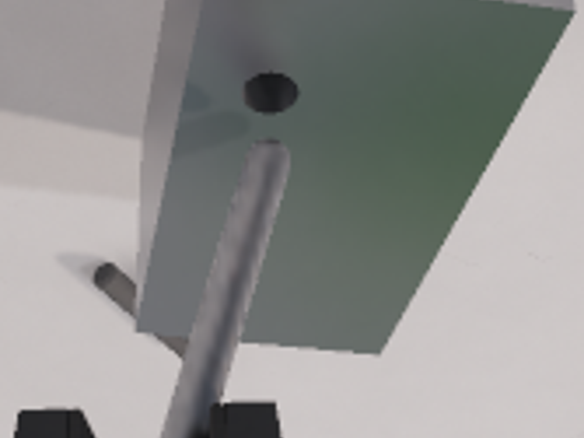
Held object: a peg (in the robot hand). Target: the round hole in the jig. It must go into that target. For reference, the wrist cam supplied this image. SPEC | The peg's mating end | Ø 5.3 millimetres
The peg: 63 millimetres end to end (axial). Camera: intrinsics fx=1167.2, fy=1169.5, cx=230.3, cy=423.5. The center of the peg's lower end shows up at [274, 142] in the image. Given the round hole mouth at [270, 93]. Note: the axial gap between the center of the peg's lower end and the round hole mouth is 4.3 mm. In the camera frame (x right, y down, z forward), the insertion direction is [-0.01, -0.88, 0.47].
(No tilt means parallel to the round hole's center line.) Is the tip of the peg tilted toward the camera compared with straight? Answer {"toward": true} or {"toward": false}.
{"toward": true}

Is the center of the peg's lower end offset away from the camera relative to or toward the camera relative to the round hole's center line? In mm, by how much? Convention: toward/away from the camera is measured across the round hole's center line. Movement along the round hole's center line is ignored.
Away, 3.4 mm

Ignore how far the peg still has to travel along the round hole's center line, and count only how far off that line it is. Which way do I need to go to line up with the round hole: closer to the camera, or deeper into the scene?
Closer to the camera.

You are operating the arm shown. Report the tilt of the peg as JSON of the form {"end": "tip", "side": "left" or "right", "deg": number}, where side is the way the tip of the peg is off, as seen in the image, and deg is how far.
{"end": "tip", "side": "right", "deg": 17}
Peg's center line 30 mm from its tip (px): [202, 379]
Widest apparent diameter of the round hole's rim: 57 px
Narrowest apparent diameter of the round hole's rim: 41 px
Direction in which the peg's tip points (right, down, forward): [0.27, -0.93, 0.25]
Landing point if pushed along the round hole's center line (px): [273, 114]
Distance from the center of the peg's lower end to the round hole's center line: 3.4 mm
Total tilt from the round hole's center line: 20°
